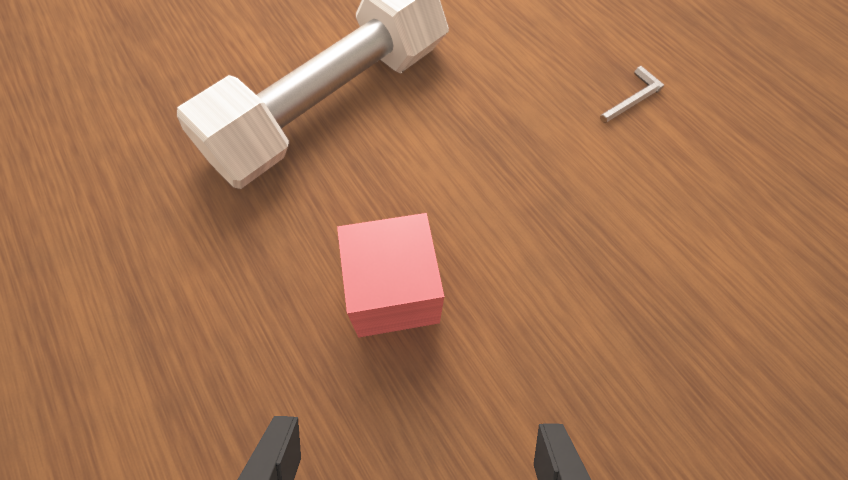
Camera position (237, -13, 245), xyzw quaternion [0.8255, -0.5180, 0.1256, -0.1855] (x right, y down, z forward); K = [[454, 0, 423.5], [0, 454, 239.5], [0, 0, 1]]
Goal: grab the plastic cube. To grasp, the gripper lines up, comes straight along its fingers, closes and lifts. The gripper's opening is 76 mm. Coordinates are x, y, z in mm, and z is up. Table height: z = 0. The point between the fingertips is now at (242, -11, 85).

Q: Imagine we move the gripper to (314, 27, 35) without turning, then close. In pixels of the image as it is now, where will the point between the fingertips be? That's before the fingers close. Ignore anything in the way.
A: (412, 267)

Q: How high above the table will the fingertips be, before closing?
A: 35 mm

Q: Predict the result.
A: It's held firmly, and lifts cleanly.

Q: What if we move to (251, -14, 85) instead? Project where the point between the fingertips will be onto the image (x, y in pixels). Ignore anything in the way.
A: (440, 418)
